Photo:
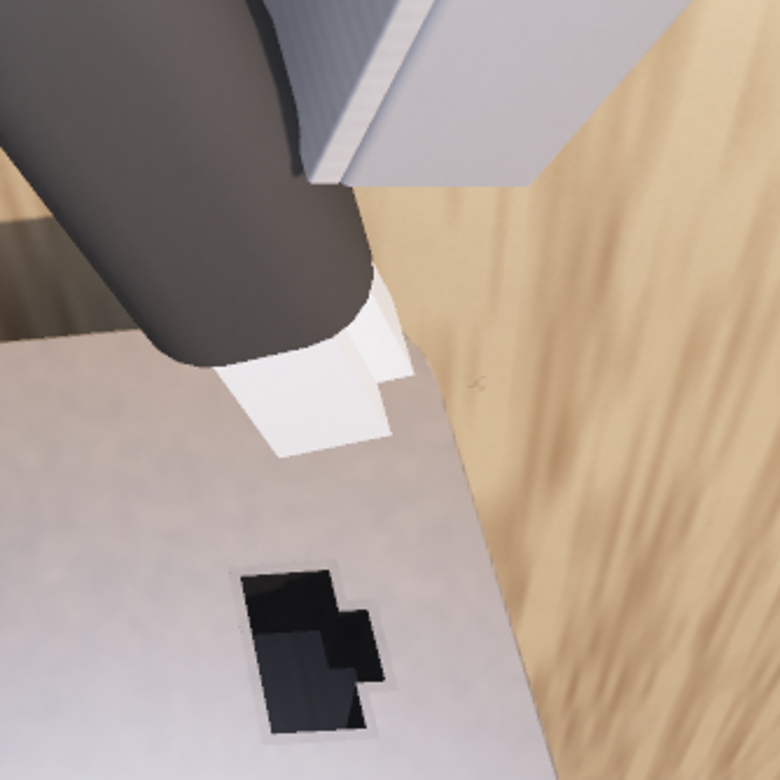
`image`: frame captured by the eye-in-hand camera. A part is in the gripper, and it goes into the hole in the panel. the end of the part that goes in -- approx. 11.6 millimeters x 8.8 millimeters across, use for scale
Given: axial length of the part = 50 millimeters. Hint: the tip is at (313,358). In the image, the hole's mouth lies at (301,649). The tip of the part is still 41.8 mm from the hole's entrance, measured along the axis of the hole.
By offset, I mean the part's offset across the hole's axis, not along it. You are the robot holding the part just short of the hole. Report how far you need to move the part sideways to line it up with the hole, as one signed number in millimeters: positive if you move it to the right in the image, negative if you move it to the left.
+1.5 mm
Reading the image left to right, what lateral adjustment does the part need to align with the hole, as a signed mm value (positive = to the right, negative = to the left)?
+1.5 mm
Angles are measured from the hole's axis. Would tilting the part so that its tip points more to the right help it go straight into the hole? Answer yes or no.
no
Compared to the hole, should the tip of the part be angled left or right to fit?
Left.
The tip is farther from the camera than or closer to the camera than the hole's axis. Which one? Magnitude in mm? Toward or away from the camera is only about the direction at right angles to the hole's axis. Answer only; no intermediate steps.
farther, 4.2 mm
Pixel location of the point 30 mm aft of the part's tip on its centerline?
(157,108)
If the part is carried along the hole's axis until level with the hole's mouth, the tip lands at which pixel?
(288,592)
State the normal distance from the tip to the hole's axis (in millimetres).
4.5 mm
